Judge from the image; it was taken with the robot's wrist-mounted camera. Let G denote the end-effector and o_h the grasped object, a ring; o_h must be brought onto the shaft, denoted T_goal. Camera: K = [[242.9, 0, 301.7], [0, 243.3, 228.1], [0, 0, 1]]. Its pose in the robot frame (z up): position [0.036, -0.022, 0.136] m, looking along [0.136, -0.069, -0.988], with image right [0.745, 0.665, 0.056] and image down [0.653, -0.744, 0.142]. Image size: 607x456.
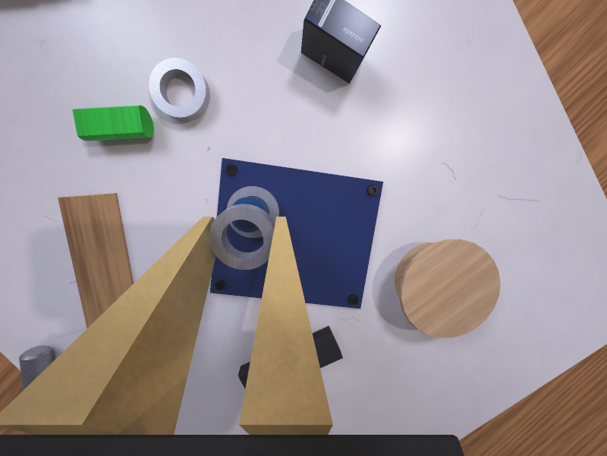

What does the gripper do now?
Swing the ring's tail end 3.2° right and 8.8° up in the image, pivoting on its leading end. Move the ring 8 mm up in the image. Then guide it straight on.
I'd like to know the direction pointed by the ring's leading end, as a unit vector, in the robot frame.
[-0.06, 0.15, -0.99]
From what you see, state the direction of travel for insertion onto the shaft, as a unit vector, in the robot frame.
[0.00, 0.00, -1.00]
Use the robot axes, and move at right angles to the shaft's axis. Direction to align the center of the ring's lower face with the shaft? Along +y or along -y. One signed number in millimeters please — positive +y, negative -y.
6
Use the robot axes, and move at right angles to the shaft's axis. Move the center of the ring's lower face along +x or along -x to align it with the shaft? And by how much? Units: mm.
-x, 5 mm
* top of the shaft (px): (247, 215)
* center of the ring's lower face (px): (246, 234)
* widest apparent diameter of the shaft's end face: 28 px
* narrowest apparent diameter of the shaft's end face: 27 px
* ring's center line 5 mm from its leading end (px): (243, 238)
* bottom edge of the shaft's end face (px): (247, 228)
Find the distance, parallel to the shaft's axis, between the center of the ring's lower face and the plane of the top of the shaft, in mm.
Can't tell exactly when looking along the axis: probably 0 to 12 mm. A look from the side would help.
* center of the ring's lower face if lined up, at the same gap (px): (245, 216)
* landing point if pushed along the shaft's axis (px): (248, 232)
